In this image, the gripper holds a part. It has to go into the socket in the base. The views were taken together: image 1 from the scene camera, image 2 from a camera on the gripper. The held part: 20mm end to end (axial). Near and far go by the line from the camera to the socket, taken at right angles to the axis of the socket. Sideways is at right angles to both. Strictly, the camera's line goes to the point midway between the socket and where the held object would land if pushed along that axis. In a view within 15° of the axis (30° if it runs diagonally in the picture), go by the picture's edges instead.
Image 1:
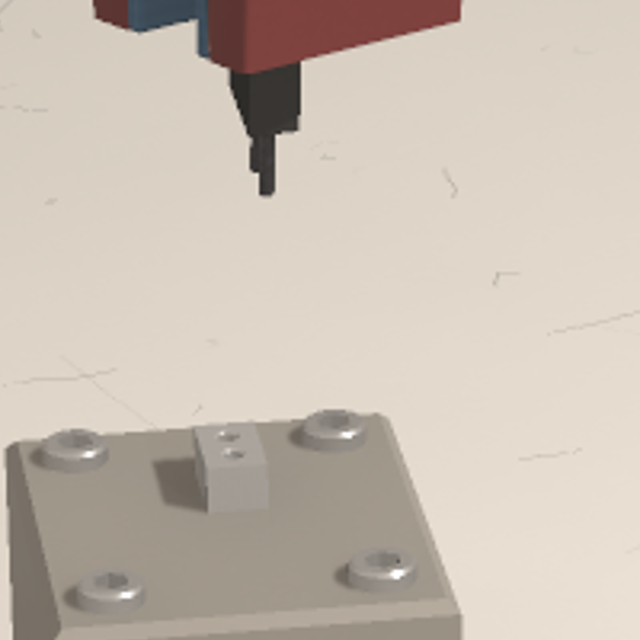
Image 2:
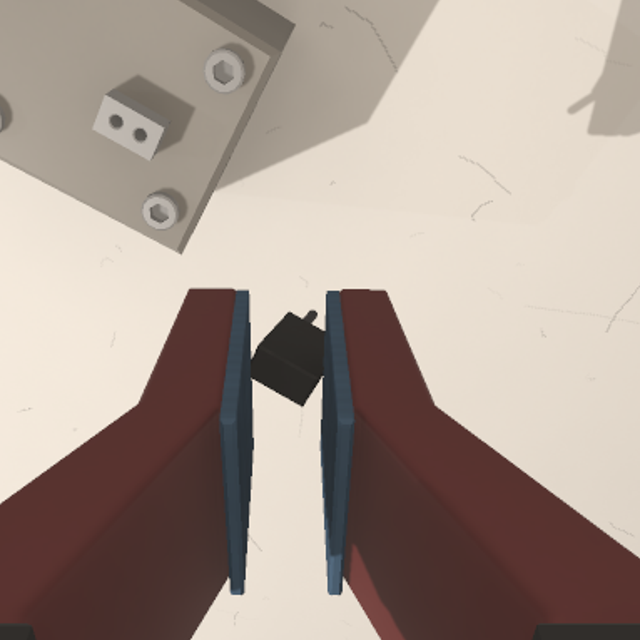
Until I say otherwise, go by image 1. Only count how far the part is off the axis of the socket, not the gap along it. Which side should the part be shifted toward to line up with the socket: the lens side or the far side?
the lens side
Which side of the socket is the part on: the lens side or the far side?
the far side
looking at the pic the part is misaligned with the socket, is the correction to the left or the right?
to the left
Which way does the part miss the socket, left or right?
right
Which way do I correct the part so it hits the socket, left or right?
left
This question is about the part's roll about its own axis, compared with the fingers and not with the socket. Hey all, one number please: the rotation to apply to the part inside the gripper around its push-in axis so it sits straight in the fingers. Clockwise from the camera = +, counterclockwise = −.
-24.5°
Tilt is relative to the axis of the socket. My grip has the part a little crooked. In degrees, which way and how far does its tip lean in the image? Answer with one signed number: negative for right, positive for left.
1.9°
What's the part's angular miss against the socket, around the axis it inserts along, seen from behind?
5.0 degrees counterclockwise
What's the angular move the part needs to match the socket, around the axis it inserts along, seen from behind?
5.0 degrees clockwise
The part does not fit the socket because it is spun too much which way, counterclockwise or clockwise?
counterclockwise
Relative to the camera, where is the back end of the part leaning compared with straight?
Toward the camera
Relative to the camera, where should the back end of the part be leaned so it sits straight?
Away from the camera
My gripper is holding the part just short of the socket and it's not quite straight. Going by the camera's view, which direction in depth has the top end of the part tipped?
Toward the camera
